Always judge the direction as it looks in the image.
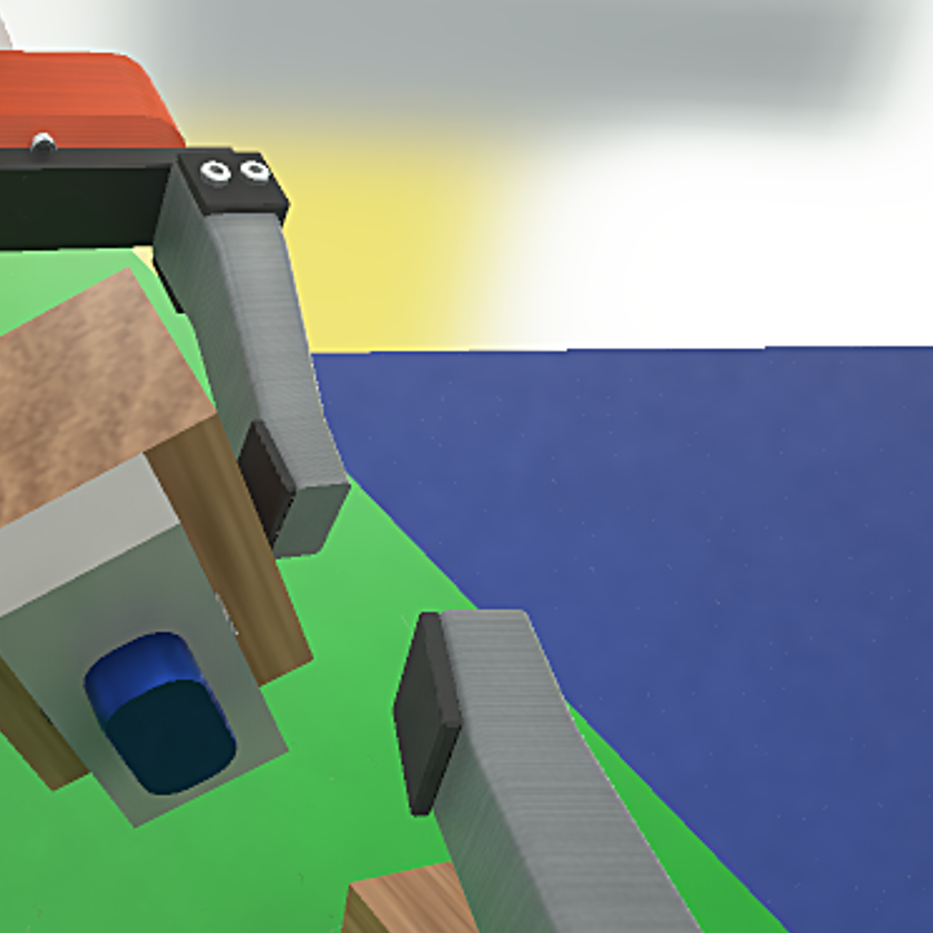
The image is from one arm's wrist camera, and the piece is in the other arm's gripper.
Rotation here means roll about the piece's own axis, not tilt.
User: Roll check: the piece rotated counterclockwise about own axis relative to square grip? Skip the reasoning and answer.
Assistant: yes
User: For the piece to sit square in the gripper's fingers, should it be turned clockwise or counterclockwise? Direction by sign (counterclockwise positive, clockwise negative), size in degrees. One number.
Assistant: -30
